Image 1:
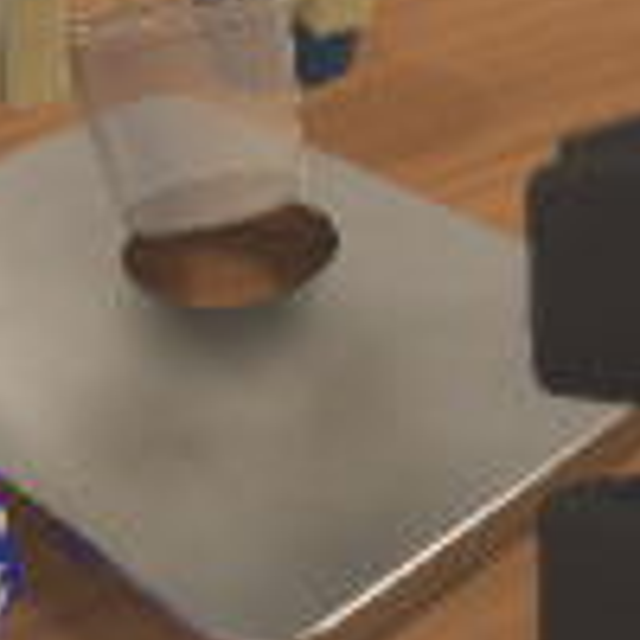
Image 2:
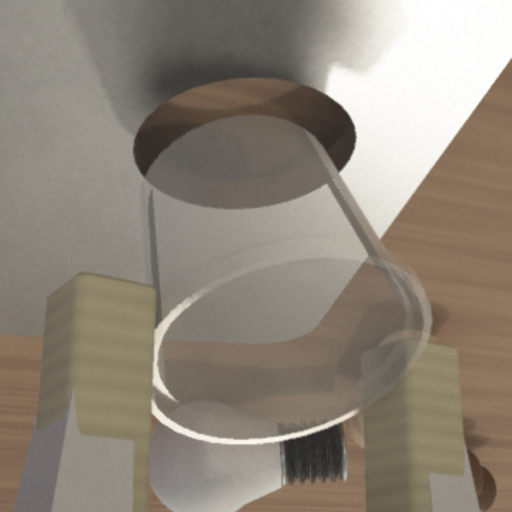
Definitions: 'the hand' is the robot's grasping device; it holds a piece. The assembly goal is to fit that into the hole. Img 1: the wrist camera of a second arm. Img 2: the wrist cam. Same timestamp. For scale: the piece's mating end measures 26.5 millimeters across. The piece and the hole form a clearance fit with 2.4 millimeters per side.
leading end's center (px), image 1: [211, 202]
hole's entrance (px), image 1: [229, 246]
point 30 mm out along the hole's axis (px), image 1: [210, 53]
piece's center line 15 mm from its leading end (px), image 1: [190, 98]
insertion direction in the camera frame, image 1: [0.02, 0.85, 0.53]
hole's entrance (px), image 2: [245, 150]
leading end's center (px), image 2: [236, 193]
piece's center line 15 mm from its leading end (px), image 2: [261, 273]
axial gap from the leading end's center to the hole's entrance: 7.8 mm
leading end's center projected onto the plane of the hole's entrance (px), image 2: [232, 146]
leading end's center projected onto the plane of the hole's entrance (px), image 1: [216, 250]
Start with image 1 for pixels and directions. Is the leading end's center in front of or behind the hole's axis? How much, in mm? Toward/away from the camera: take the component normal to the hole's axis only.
0.7 mm in front
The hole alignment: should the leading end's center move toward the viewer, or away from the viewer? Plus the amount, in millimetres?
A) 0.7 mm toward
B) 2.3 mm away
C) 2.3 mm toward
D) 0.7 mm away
D
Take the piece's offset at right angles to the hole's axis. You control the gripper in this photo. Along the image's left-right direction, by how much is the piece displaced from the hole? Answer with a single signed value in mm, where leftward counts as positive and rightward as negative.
+1.9 mm
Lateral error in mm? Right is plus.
-1.9 mm
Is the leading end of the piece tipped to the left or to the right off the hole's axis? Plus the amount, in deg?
6° right
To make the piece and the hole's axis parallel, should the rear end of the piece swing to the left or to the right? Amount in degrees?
6° right
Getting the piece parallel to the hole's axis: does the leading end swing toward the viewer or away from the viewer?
away
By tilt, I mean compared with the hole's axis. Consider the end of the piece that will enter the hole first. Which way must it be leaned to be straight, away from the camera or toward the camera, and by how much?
Away from the camera, 16°
